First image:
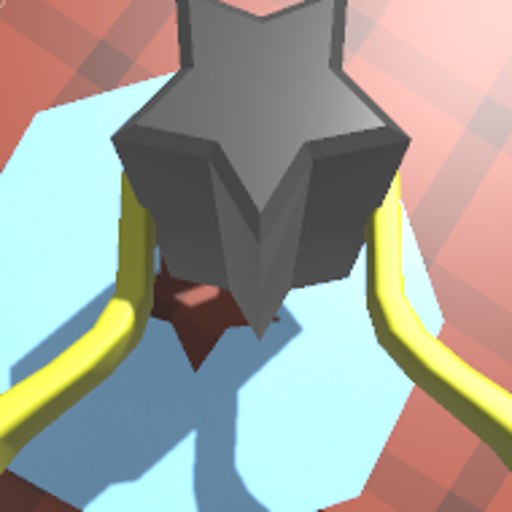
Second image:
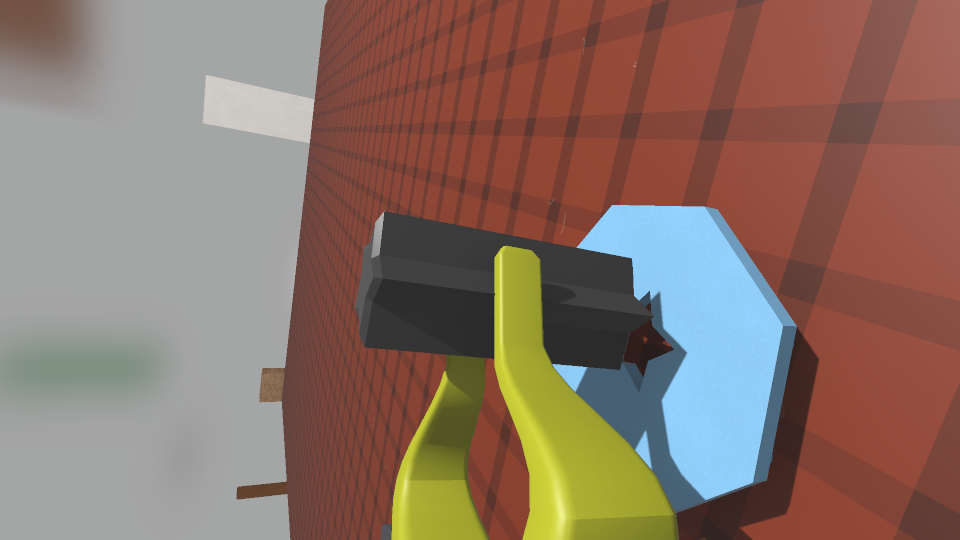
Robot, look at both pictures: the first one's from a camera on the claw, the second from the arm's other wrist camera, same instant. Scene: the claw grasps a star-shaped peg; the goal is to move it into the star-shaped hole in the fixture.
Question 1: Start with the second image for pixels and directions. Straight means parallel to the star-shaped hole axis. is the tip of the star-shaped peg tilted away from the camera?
no

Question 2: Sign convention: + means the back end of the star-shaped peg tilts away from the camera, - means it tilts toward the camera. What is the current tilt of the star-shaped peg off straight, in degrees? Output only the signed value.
+4

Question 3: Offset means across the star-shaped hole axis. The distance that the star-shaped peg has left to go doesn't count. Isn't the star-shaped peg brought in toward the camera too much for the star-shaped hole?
Yes

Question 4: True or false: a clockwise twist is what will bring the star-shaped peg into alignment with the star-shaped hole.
True

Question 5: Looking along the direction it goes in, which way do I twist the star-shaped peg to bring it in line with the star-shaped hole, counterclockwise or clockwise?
Twist it 4° clockwise.

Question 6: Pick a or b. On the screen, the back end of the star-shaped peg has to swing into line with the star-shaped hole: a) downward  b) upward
a

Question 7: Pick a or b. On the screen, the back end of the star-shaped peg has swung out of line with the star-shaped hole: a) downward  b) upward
b
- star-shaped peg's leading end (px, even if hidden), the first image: x=260, y=252
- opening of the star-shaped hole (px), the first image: x=202, y=287
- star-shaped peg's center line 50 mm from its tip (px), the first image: x=260, y=122
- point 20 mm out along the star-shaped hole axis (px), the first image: x=201, y=271
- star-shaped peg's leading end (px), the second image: x=618, y=313
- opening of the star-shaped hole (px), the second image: x=632, y=338
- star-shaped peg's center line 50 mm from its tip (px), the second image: x=405, y=283
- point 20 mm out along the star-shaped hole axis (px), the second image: x=567, y=336
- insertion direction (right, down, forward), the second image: [0.90, 0.08, 0.43]
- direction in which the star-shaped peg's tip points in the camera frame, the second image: [0.92, 0.15, 0.35]
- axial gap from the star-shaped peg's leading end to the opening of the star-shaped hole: 10.7 mm
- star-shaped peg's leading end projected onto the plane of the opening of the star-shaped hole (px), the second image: x=653, y=315
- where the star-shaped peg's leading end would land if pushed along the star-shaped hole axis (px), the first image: x=256, y=262
